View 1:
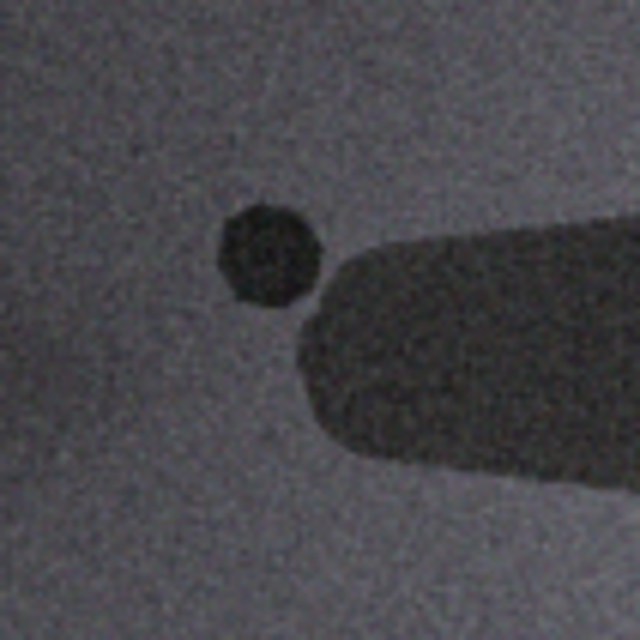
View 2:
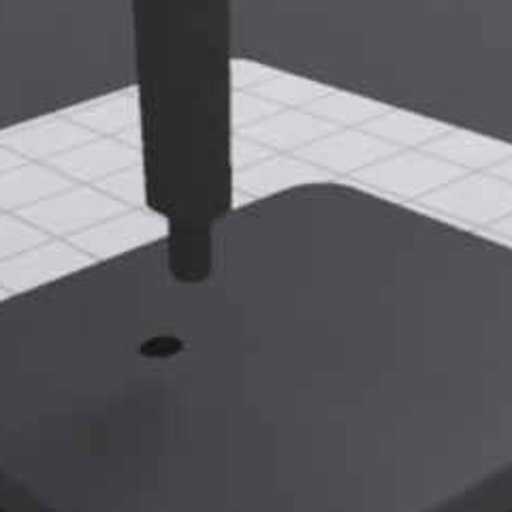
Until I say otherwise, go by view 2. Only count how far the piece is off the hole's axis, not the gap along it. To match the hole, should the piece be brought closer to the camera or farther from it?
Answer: Farther
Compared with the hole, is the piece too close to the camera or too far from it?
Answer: Too close
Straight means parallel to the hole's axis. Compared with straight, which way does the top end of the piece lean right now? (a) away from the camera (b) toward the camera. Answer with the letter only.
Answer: b
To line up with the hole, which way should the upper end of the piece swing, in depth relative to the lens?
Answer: Away from the lens
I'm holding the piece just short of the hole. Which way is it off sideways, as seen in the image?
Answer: Right.
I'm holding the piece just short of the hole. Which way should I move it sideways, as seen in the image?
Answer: Left.
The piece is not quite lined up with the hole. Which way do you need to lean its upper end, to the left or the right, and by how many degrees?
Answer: To the left, 3°
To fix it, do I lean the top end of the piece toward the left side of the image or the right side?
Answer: Left side
